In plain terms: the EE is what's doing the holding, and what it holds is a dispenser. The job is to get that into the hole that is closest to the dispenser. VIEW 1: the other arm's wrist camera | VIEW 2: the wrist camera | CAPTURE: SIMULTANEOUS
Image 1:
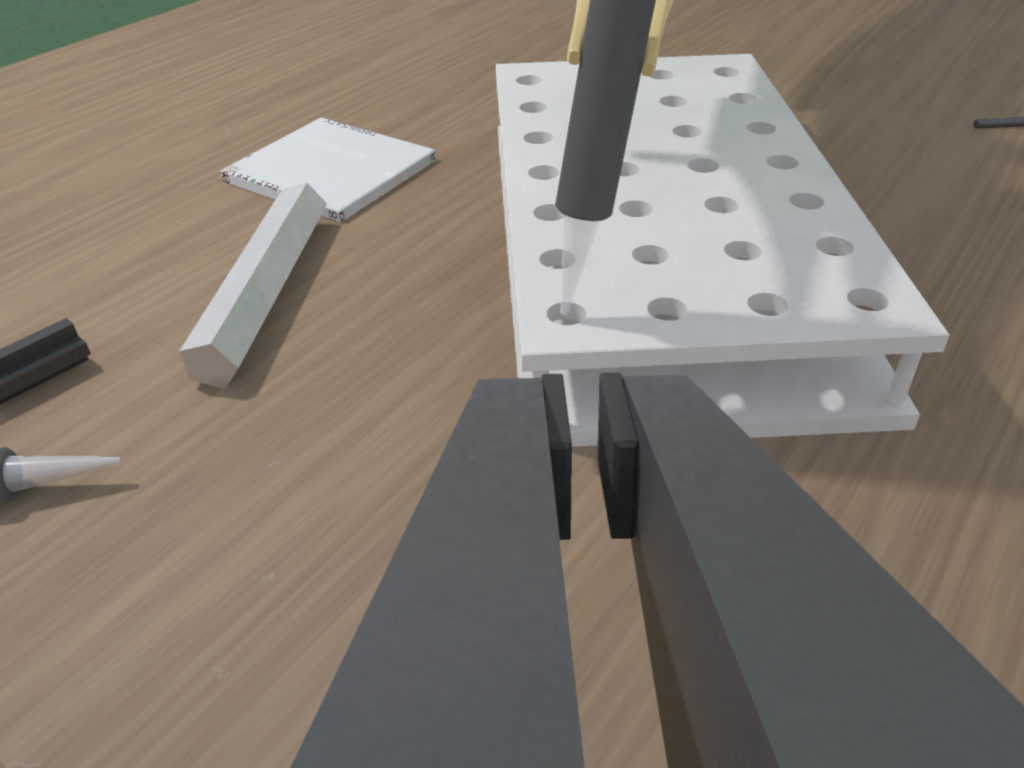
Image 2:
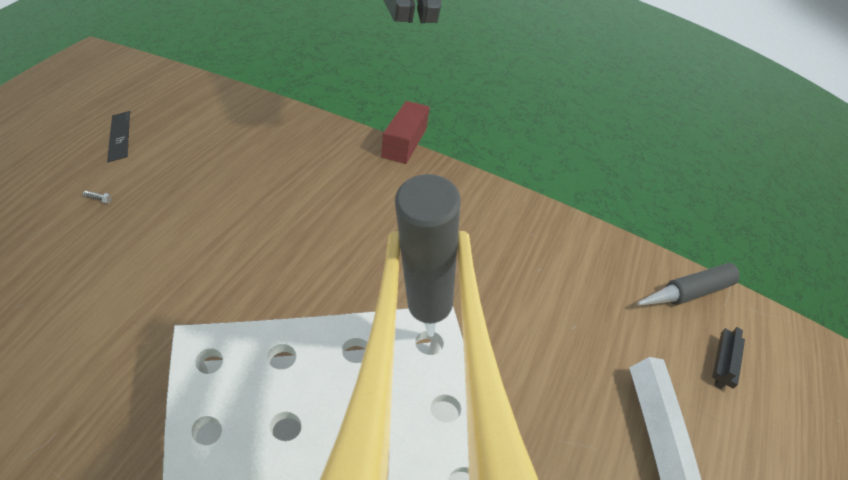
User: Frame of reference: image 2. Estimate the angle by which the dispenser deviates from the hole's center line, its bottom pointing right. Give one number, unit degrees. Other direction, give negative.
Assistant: +5

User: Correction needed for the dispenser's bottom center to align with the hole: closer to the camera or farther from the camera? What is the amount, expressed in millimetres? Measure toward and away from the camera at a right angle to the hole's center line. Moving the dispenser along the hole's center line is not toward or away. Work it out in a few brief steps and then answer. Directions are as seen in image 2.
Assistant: Image 2: bottom at (431, 334), hole at (429, 342)
Image 1: bottom at (564, 313), hole at (566, 313)
Let g be the gap along the axis, d the offset away from image 2's camera, and s the offset to the right in image 2
s ≈ -0.2 mm
In image 2 it looks 3.4 mm out along the axis: 0.54 g + 0.84 d = 3.4
In image 1 it looks 0.0 mm out along the axis: 0.81 g - 0.56 d + 0.17 s = 0.0
Solving: g = 2.0 mm, d = 2.8 mm
=> closer, 2.8 mm

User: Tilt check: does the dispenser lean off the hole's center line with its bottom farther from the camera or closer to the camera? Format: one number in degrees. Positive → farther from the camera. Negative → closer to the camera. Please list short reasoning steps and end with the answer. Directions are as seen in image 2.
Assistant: If it were straight, the dispenser would be seen about 34° from end-on
It's seen about 20° from end-on
Its rear end leans 34 - 20 = 14° closer to the camera, so its bottom points farther from the camera
=> +14

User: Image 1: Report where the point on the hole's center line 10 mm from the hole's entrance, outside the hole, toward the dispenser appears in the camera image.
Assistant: (567, 284)

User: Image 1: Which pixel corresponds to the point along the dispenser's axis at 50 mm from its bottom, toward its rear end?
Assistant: (596, 138)

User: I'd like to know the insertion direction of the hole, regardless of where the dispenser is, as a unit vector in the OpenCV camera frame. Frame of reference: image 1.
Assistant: [0.02, 0.76, 0.65]

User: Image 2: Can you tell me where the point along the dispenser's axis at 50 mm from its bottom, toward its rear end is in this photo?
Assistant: (429, 277)

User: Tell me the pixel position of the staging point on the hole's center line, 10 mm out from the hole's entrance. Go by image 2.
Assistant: (432, 329)

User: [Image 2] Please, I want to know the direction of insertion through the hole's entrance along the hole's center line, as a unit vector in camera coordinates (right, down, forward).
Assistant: [-0.11, 0.69, 0.71]

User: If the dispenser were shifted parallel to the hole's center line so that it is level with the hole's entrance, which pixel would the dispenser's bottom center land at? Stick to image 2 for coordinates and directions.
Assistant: (430, 336)

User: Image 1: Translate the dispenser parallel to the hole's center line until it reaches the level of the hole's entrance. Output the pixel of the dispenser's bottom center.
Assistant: (563, 319)

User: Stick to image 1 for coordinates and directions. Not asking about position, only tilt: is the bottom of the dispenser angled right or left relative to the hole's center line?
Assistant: left
